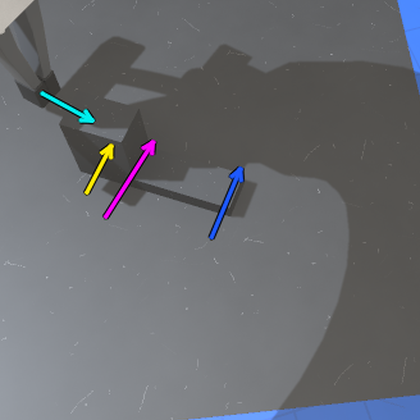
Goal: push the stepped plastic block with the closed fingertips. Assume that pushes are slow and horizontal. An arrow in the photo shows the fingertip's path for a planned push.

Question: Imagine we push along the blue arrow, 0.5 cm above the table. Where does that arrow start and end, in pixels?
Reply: From (211, 237) to (240, 169)

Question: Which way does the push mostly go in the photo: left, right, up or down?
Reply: up

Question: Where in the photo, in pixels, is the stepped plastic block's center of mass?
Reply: (129, 151)

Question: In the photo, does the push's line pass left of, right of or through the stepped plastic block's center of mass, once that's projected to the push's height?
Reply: Right of it

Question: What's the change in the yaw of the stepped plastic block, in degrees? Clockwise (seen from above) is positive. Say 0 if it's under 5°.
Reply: -30
